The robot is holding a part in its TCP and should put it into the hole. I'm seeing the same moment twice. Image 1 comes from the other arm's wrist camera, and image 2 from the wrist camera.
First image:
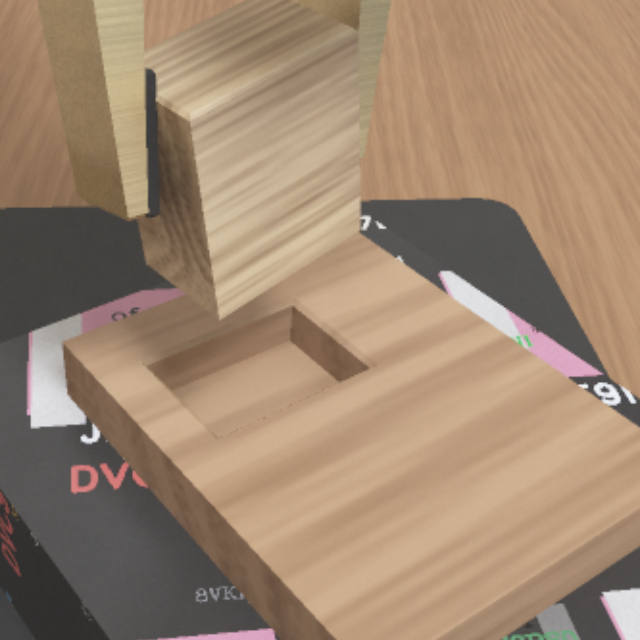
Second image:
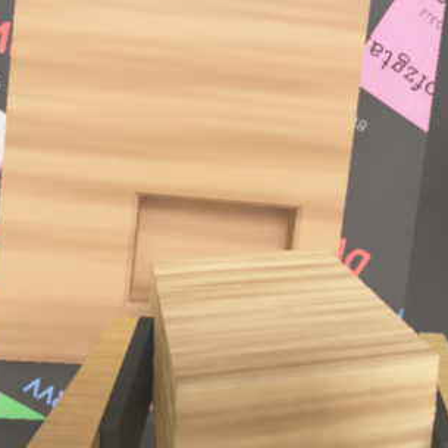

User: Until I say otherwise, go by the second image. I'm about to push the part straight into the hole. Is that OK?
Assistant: Not yet. Swing the part's back end 9° to the left, pivoting on its leading end. Turn it 4° clockwise, as seen from its back end. Shift the part 4.1 mm to the left. Then push it straight in.
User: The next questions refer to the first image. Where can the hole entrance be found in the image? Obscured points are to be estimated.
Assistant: [258, 362]
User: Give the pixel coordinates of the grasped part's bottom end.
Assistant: [253, 250]
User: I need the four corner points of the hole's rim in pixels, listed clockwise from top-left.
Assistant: [146, 361], [292, 301], [370, 363], [218, 434]
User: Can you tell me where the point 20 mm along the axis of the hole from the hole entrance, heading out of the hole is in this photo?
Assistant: [263, 272]
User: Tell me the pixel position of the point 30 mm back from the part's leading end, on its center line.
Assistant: [236, 86]
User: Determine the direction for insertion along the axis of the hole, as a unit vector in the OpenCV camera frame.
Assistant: [-0.02, 0.75, 0.66]
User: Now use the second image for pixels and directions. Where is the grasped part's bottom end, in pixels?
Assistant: [239, 306]
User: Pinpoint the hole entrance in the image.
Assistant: [213, 256]
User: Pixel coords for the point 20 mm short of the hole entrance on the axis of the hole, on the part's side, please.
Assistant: [215, 297]
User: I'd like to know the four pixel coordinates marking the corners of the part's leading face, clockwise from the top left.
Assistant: [154, 259], [322, 250], [316, 349], [151, 367]
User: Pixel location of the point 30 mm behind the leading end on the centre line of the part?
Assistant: [295, 420]
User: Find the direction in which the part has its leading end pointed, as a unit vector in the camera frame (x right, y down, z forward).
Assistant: [-0.26, -0.09, 0.96]
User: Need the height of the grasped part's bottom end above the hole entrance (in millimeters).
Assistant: 26.9 mm
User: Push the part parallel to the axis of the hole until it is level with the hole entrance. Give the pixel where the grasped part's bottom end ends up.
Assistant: [231, 249]
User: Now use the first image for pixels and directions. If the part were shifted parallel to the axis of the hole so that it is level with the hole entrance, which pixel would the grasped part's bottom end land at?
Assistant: [247, 375]
